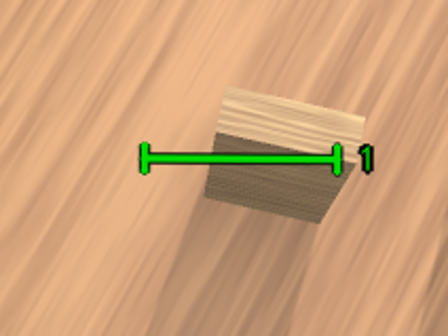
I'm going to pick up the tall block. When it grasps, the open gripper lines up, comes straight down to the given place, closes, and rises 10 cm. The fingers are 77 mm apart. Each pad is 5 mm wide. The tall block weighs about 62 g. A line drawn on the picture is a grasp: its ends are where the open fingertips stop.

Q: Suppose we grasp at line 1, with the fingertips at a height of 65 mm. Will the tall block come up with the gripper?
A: No
